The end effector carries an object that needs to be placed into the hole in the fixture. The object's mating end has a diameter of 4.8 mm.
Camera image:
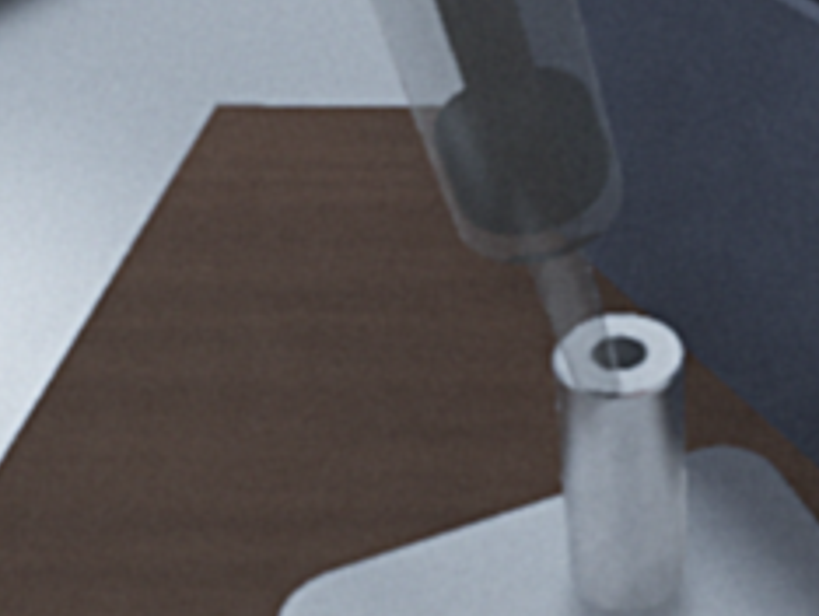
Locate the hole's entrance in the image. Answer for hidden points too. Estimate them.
[619, 353]
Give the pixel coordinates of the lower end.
[600, 389]
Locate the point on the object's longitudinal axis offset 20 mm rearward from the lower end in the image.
[548, 229]
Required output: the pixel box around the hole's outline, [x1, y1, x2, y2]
[589, 334, 649, 371]
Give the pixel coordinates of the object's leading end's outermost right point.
[621, 386]
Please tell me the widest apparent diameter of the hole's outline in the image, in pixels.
60
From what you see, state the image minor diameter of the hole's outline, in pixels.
37
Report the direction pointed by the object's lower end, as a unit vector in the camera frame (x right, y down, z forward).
[0.15, 0.67, 0.73]
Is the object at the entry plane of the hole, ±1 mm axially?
yes
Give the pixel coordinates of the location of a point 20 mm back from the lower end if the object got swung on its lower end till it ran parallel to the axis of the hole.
[590, 194]
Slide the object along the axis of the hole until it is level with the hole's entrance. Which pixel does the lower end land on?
[600, 394]
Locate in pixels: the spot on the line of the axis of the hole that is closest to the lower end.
[619, 347]
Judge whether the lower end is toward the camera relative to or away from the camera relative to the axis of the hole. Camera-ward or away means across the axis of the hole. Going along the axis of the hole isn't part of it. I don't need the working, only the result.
toward
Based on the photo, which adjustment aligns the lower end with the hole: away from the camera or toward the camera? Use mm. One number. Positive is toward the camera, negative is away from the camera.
-5.7
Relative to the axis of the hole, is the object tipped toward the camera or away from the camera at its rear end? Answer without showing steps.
toward
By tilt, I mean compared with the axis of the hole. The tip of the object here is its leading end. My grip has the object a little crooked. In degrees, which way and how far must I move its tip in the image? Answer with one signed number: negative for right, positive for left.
9°
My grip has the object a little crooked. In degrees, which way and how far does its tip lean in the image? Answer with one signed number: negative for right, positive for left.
-9°
